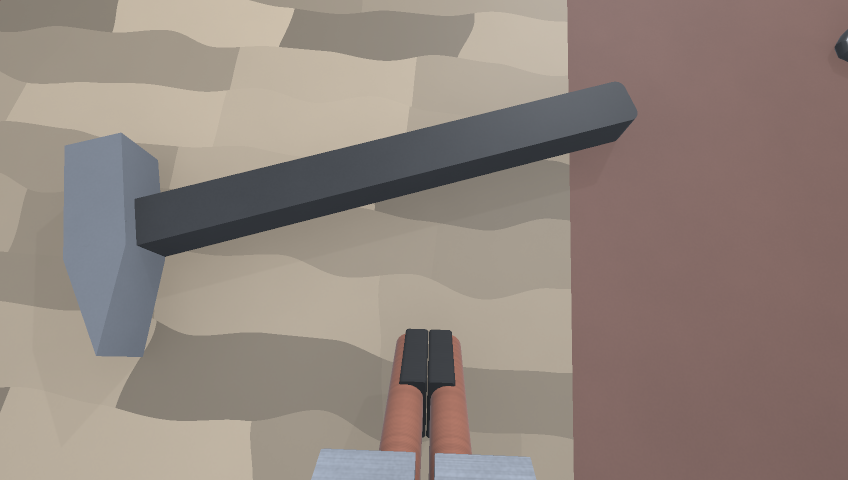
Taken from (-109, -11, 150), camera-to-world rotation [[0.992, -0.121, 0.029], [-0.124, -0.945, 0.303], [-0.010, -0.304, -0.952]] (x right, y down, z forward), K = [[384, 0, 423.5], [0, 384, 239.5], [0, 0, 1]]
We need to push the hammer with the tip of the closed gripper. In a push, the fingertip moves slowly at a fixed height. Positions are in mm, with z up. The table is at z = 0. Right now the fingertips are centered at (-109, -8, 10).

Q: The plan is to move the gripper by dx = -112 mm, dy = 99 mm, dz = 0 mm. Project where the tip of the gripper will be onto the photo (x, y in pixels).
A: (133, 144)

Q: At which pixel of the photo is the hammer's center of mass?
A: (157, 218)

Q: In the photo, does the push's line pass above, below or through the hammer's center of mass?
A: Above it

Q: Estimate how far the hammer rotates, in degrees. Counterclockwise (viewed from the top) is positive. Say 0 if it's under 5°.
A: 74
